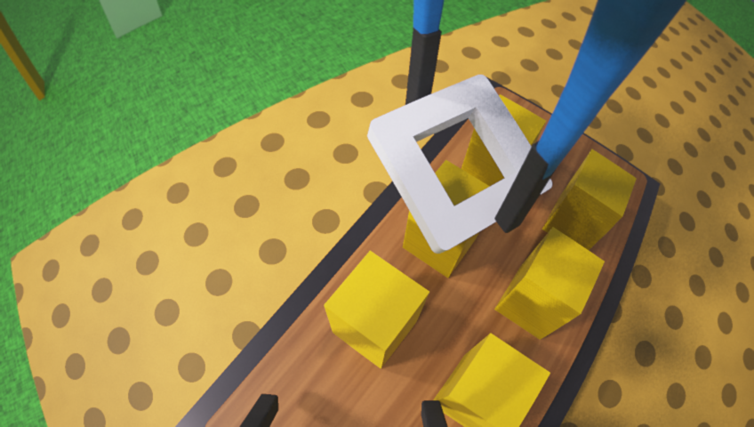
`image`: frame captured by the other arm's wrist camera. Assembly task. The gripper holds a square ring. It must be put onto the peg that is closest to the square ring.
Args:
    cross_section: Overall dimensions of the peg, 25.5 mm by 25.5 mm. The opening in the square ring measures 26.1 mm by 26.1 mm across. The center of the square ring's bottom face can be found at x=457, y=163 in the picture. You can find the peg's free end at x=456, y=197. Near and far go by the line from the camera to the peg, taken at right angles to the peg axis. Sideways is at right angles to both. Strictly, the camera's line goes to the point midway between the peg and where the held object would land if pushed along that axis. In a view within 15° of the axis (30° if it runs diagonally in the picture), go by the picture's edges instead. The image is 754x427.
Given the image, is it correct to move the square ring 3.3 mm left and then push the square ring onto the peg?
Not yet. That move goes the wrong way. Swing the square ring's back end 11.1° left and 13.7° to the far side, pivoting on its leading end. Roll it 22.7° counterclockwise, as seen from its back end. Move the square ring 3.3 mm right. Then guide it straight on.
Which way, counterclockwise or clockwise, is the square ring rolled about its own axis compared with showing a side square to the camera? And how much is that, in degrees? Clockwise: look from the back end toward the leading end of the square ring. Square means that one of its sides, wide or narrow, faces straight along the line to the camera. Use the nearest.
clockwise, 18.7°
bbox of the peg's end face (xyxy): [410, 159, 499, 238]
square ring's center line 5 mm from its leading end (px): x=462, y=158
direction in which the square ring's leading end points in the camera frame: [-0.12, 0.22, 0.97]
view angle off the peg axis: 33.9°
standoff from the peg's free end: 20.0 mm
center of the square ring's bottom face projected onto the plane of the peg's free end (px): x=448, y=194
